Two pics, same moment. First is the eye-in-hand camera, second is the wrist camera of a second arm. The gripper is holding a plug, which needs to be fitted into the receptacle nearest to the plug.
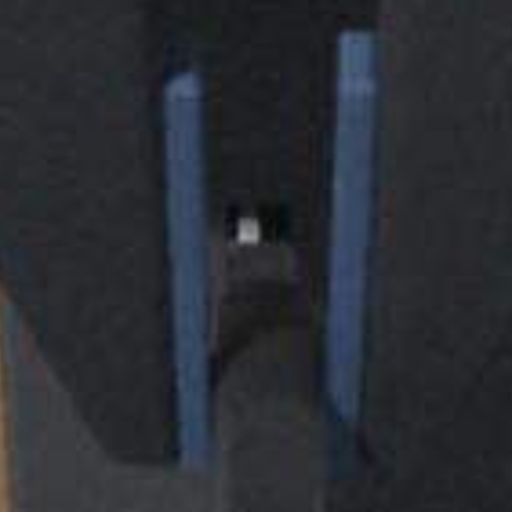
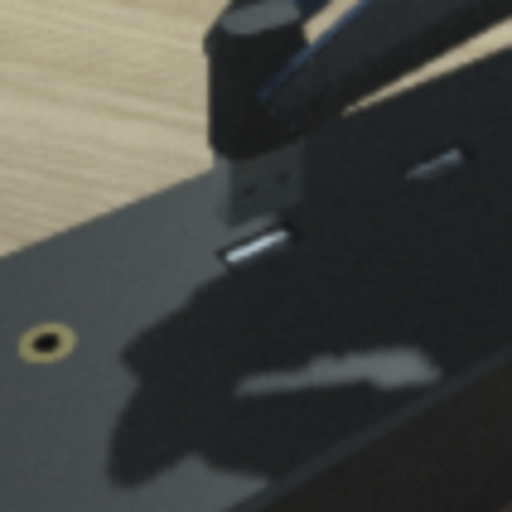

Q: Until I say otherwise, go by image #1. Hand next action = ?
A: Swing the plug's rear end 2° left and 3° farther from the camera, pivoting on its tip. Then push it straight in.
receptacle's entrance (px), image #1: (259, 283)
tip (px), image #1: (259, 318)
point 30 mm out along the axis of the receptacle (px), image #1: (257, 445)
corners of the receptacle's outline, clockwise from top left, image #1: (226, 203), (294, 203), (292, 360), (227, 360)
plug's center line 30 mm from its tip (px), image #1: (273, 468)
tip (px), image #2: (257, 208)
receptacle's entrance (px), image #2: (260, 244)
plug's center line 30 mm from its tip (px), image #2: (260, 23)
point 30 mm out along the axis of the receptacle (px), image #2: (249, 67)
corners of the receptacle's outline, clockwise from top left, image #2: (213, 252), (287, 218), (307, 236), (232, 271)
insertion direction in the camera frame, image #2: [-0.01, 0.83, 0.55]
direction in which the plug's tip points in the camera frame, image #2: [-0.08, 0.83, 0.55]
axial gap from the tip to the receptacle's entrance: 0.67 cm
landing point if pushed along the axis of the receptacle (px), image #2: (259, 244)
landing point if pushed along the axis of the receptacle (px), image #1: (259, 285)

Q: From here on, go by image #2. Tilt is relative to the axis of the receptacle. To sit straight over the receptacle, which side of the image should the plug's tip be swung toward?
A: Right

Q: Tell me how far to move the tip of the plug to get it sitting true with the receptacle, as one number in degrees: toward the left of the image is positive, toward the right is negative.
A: -4°
